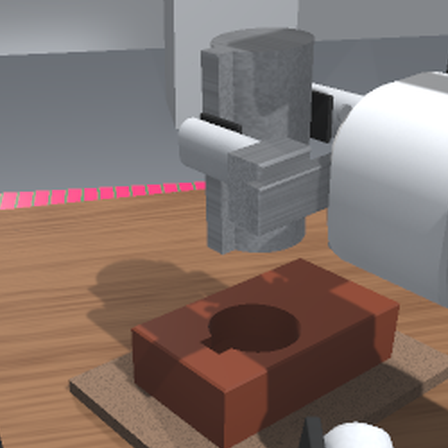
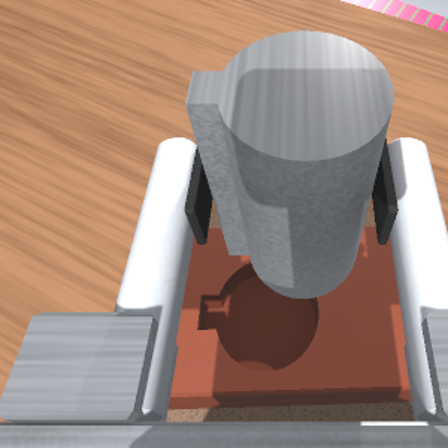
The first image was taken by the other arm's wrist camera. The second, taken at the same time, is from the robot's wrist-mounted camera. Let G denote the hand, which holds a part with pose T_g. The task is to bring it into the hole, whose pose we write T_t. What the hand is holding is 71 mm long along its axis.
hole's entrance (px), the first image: (254, 326)
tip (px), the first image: (260, 232)
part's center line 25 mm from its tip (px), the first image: (260, 171)
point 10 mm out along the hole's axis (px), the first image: (255, 305)
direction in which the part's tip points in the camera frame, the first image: [0.07, 0.83, 0.56]
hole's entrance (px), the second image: (267, 310)
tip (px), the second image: (302, 241)
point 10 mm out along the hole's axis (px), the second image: (267, 301)
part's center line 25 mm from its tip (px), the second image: (303, 202)
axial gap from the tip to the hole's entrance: 33.9 mm
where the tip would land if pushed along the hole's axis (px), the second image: (297, 279)
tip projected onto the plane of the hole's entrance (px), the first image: (256, 307)

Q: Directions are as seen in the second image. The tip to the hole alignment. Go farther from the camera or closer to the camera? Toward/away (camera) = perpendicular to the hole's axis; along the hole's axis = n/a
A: closer

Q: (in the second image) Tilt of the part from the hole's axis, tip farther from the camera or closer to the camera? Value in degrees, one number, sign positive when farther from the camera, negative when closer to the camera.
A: 0

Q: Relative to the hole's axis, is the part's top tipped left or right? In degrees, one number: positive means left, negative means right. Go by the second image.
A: 3

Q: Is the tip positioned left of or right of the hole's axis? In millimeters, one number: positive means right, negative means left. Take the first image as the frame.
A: 0.4

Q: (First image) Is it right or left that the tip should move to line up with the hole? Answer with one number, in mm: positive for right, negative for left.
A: -0.4

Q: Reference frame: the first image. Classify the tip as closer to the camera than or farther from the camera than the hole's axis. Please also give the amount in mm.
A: 15.3 mm farther

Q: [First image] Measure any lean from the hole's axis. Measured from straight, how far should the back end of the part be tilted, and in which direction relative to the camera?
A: 2°, away from the camera
